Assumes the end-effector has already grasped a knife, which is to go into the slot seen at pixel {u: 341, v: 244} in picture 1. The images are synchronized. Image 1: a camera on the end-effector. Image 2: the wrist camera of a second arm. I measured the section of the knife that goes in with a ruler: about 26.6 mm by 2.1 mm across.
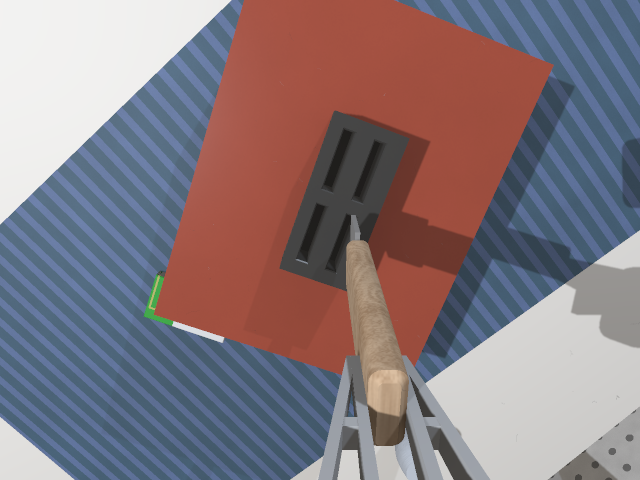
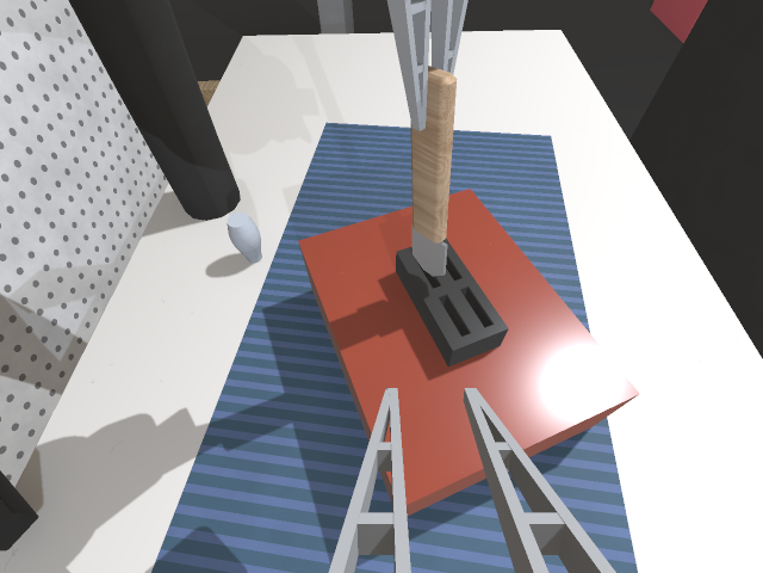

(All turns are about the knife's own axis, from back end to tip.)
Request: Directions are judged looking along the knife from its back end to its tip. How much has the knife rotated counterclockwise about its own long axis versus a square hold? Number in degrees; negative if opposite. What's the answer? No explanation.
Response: 0
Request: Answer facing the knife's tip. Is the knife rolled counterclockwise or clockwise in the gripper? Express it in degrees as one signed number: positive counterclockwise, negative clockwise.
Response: 0
